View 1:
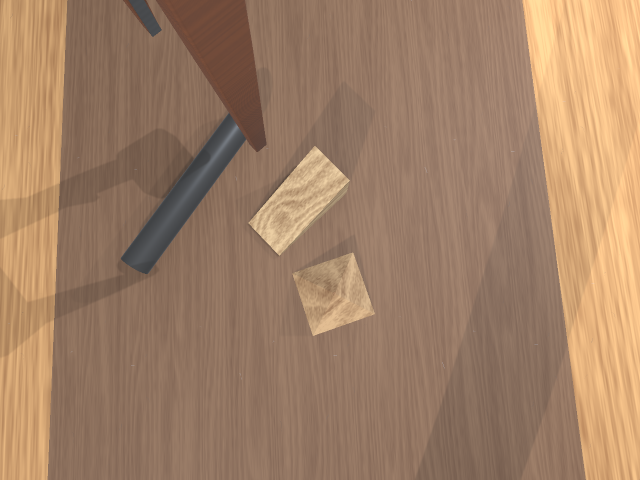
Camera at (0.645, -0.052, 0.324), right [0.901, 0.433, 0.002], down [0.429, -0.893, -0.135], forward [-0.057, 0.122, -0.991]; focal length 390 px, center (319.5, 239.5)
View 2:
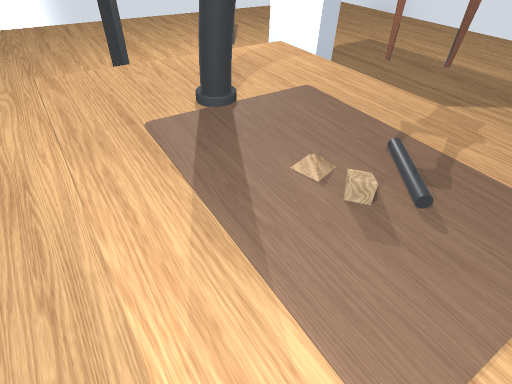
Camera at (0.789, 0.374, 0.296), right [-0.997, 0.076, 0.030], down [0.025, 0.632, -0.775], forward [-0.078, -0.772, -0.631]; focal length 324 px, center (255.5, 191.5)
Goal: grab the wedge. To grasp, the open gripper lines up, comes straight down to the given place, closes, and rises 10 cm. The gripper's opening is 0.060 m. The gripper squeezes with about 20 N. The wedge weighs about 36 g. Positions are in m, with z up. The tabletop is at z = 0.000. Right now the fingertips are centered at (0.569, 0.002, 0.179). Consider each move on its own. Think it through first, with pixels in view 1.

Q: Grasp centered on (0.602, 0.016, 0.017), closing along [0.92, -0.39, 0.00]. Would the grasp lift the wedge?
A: Open fingertips: (282, 167) and (332, 221)
Their height above the table: 0.017 m
Way in: clear.
The fingers overlap it by 0.010 m from their tips.
Width at the pads: 0.037 m
Once gripped, the pads press on it head-on.
Weight: about 36 g
Center of mass: (306, 195), 0.001 m horizontally from the middle of where it's gripped
The pads can hold that.
Answer: Yes.

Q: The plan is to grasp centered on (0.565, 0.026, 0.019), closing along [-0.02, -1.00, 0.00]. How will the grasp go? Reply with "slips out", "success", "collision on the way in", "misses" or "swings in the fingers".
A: Open fingertips: (254, 194) and (288, 130)
Their height above the table: 0.019 m
Way in: clear.
Between the pads: nothing. They close 0.013 m to the side of it.
Answer: misses

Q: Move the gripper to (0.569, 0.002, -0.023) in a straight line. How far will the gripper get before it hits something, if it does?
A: Path of the gripper's tip: (204, 86) to (269, 203)
Height above the table: 0.179 m to -0.023 m
After 0.165 m, a finger hits the wedge at (290, 218).
Answer: About 0.165 m
